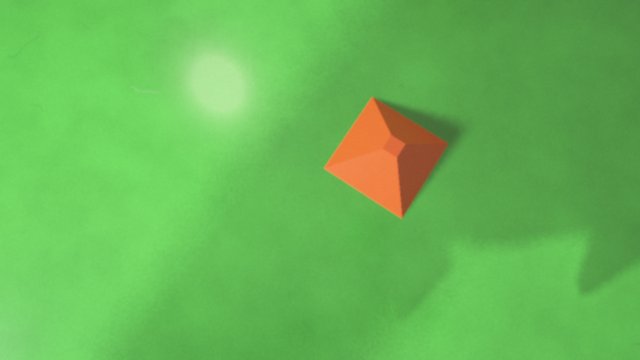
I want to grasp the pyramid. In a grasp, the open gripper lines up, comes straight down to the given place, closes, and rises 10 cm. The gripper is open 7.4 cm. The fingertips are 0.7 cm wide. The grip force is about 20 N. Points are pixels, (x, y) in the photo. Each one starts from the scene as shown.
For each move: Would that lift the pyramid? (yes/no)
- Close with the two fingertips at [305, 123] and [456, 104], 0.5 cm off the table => no
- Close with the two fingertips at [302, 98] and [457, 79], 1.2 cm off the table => no
